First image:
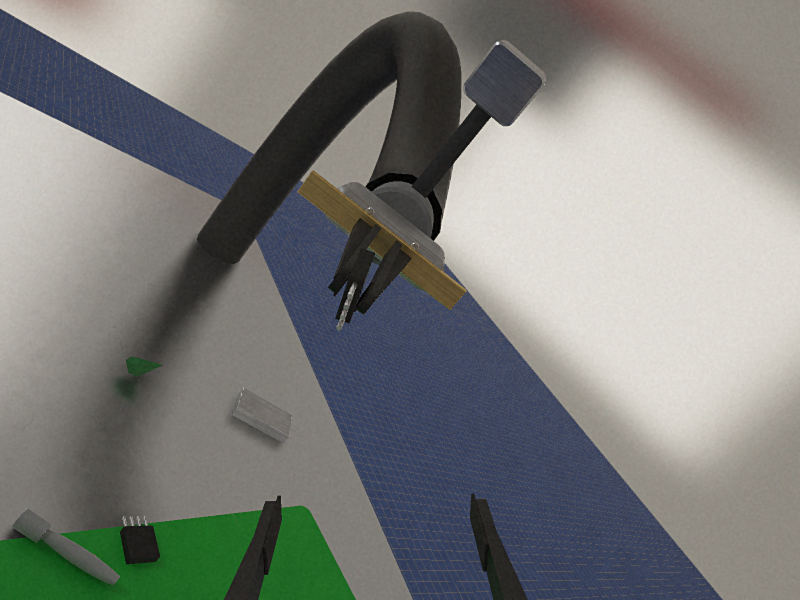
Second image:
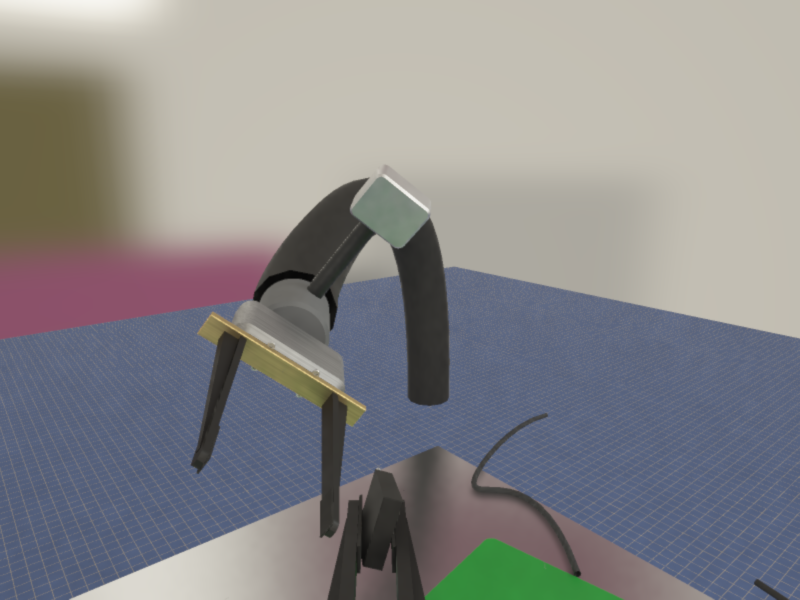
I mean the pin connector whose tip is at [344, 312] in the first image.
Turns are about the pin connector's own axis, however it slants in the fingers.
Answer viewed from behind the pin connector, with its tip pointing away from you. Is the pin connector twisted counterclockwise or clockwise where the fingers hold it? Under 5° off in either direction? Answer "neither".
Clockwise
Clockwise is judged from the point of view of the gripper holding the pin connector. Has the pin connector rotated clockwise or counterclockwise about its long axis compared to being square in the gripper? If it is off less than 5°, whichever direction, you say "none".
Clockwise
